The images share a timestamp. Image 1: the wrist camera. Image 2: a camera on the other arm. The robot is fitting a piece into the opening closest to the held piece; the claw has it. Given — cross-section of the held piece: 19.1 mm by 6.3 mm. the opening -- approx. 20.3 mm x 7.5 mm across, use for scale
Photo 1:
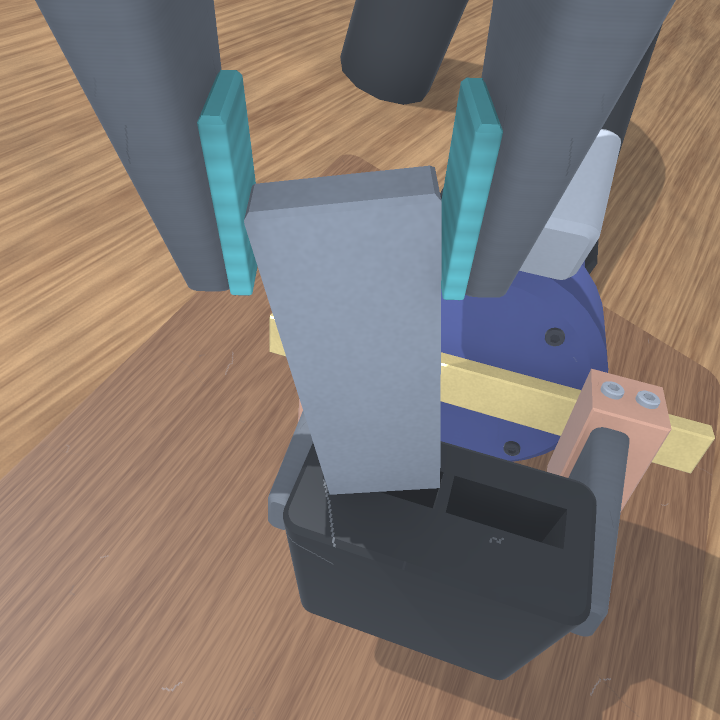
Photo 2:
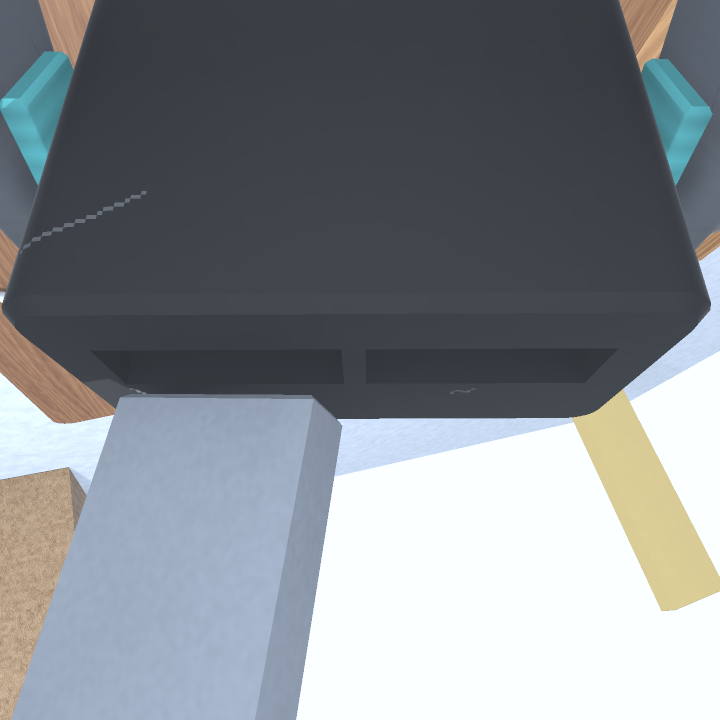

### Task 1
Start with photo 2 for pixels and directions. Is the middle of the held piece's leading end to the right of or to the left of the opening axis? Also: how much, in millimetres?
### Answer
Right, 0.7 mm
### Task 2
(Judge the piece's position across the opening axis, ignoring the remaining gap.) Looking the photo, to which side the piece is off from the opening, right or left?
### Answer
Right
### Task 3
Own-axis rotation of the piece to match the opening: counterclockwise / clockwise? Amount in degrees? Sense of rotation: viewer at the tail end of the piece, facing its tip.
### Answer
Clockwise, 19°
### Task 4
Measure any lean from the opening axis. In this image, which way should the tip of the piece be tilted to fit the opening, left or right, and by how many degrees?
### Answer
Left, 8 degrees
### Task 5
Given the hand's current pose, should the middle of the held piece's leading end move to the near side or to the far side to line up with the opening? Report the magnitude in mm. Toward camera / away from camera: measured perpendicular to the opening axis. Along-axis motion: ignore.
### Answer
Near side, 1.9 mm
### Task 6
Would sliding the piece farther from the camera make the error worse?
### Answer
Yes
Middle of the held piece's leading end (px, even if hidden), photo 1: (384, 476)
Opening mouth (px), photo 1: (385, 473)
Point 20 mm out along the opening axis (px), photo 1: (392, 413)
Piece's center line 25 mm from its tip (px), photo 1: (371, 389)
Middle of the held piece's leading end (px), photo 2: (231, 405)
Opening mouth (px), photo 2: (226, 368)
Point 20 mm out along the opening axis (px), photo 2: (198, 624)
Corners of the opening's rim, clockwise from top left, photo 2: (89, 350), (341, 349), (344, 383), (126, 384)
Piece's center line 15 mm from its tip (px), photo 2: (185, 587)
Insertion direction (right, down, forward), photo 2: [0.00, -0.91, 0.41]
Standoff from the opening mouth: 2.7 mm
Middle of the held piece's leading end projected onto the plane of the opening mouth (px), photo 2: (233, 377)
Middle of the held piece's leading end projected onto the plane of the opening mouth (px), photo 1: (383, 483)
